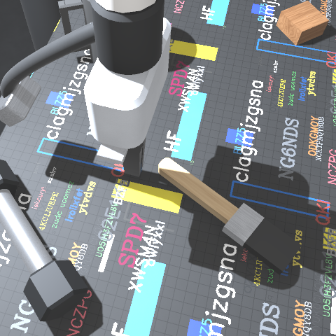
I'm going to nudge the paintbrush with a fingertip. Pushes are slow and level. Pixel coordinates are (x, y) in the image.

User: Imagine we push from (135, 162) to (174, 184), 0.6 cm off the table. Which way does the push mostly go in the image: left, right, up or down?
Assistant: right

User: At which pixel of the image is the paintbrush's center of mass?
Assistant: (231, 215)

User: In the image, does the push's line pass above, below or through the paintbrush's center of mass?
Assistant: Through it

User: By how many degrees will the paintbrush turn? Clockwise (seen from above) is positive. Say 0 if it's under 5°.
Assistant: 0
